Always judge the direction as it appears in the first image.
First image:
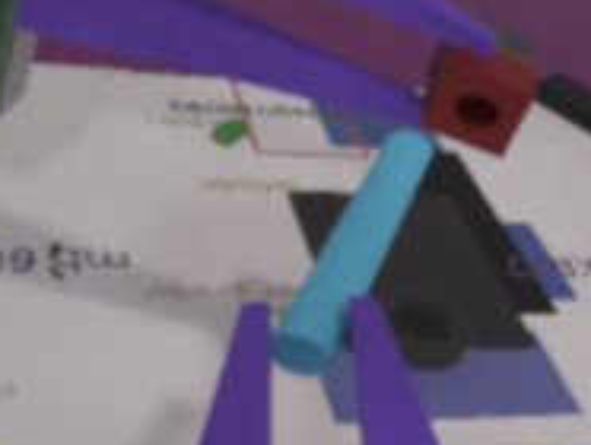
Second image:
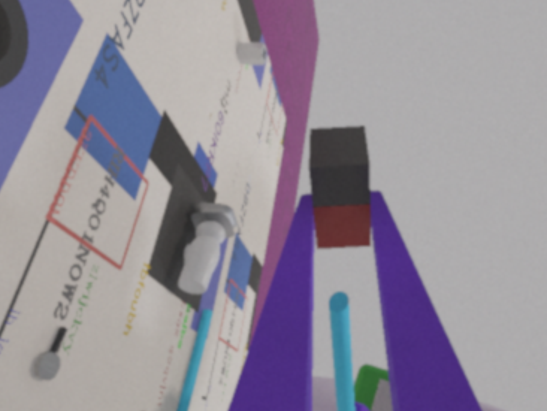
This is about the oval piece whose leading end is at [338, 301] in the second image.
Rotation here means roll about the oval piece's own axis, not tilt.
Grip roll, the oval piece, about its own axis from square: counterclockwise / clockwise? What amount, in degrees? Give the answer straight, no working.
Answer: 13 degrees clockwise
